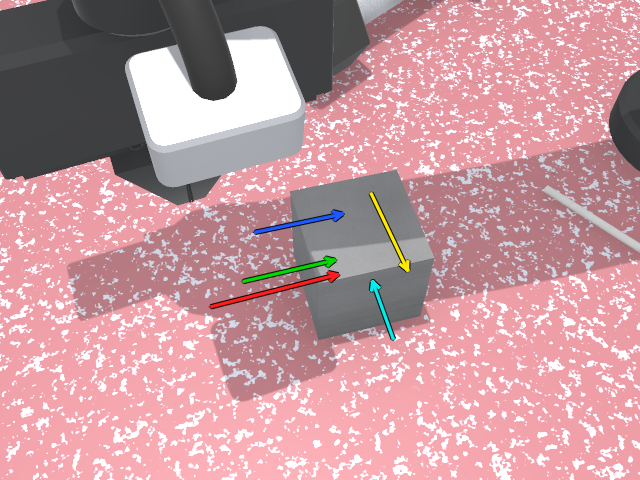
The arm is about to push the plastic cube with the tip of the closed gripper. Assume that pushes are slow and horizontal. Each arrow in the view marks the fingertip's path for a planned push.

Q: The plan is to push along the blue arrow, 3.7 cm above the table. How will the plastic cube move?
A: It slides, and turns clockwise by about 35° (seen from above).

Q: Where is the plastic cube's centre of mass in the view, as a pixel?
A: [357, 255]
